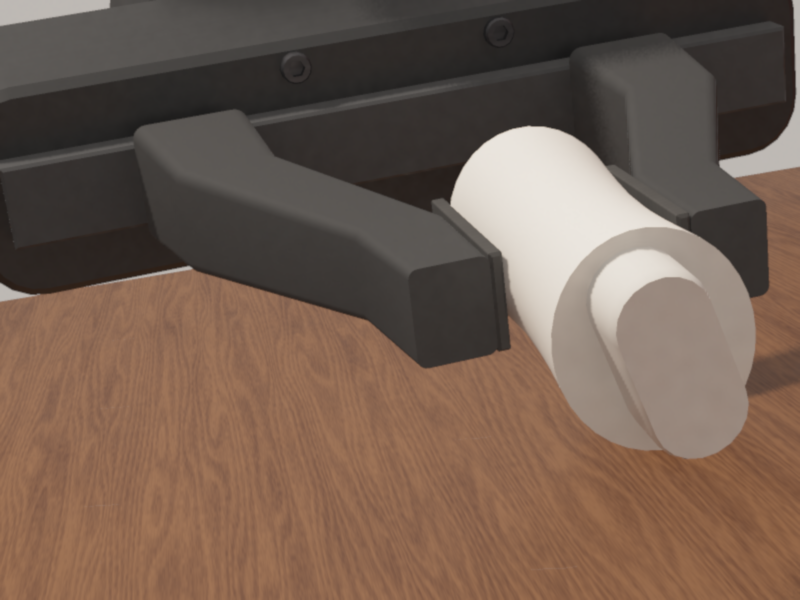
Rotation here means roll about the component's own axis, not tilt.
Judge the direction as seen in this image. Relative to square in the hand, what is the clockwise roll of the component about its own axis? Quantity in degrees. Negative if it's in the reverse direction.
-18
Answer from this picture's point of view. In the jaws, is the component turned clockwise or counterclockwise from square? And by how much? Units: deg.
counterclockwise, 18°
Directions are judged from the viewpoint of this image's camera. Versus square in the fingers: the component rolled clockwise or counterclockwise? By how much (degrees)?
counterclockwise, 18°
